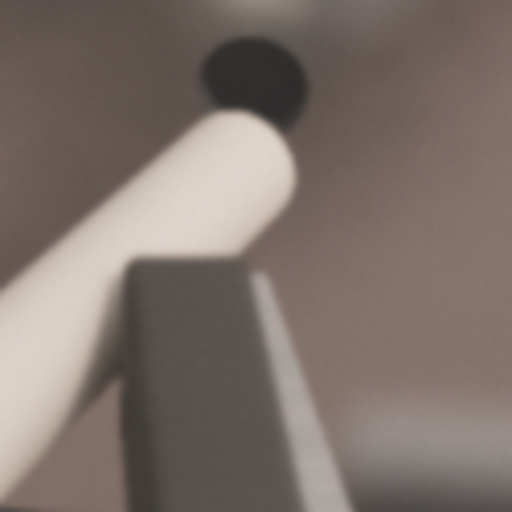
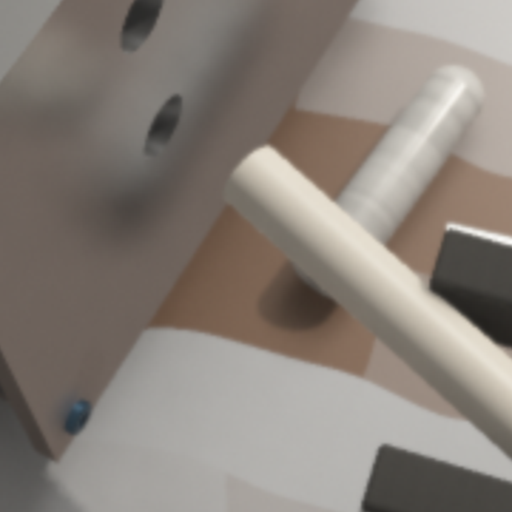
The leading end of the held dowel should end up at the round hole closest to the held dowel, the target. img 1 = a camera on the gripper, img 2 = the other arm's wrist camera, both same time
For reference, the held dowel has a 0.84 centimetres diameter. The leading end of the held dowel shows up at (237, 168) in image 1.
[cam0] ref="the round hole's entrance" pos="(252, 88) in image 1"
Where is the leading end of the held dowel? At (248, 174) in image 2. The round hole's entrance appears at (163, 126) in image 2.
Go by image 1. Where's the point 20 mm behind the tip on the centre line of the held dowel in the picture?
(121, 277)

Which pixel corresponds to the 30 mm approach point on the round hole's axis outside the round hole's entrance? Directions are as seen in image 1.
(209, 261)

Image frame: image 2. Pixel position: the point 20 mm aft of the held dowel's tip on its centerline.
(368, 281)

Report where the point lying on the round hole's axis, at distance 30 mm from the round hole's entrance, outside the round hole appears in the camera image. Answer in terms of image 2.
(383, 235)

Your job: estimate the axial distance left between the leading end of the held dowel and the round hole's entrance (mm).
11.8

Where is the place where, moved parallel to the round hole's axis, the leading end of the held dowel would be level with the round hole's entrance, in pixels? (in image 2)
(164, 132)

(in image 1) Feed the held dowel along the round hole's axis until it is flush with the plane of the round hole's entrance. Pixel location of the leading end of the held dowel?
(252, 107)

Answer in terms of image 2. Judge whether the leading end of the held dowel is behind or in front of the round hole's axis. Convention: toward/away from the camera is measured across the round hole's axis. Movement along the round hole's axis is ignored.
behind

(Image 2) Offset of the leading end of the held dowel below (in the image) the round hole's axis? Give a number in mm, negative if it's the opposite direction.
0.6

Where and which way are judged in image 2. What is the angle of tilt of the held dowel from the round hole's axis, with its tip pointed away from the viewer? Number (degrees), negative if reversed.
7

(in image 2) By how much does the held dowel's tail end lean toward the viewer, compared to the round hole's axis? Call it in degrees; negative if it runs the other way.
7

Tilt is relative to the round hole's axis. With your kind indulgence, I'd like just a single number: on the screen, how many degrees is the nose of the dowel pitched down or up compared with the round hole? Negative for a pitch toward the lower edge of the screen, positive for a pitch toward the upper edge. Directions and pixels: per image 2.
+14°

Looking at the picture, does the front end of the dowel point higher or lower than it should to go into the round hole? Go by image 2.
higher
